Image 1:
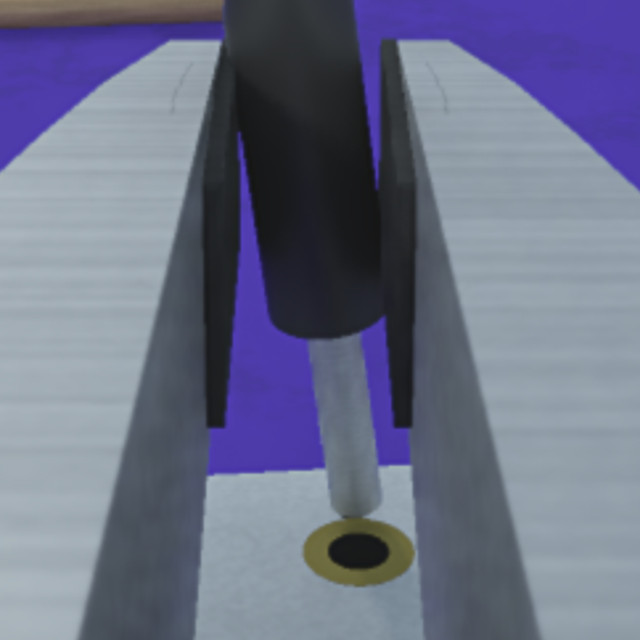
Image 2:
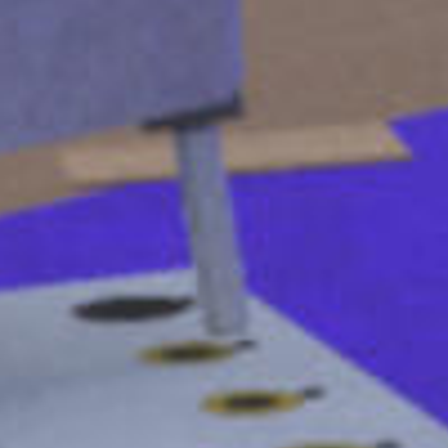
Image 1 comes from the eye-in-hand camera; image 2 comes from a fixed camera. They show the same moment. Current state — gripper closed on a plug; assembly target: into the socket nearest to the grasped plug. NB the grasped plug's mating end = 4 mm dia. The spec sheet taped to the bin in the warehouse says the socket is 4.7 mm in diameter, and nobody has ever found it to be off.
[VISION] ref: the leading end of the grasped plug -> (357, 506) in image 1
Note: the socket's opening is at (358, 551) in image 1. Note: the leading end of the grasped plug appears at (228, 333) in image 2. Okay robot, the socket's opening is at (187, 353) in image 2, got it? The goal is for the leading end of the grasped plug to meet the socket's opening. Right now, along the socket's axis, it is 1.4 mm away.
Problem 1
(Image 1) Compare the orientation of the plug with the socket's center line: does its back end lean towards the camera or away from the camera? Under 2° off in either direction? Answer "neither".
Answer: Towards
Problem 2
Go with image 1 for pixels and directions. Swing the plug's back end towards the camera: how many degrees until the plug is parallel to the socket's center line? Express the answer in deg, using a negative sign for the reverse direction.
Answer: -4
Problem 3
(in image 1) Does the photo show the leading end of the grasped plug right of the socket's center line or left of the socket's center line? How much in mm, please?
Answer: 0.1 mm left
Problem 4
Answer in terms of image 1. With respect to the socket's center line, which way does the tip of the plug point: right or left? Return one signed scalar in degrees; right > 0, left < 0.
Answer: 7
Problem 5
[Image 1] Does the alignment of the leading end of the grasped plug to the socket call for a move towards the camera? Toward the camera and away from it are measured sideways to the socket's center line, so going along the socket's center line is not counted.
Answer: Yes
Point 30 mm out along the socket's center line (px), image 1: (362, 185)
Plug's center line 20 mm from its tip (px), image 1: (326, 281)
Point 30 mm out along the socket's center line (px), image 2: (156, 5)
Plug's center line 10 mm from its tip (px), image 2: (208, 216)
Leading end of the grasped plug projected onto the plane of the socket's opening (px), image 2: (230, 349)
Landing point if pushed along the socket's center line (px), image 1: (357, 522)
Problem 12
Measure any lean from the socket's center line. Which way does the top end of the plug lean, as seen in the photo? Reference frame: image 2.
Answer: Left
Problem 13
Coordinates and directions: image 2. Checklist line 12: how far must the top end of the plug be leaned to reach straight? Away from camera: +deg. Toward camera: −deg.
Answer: -6°
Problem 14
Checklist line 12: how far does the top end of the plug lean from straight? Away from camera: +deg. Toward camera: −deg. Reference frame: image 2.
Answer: 6°
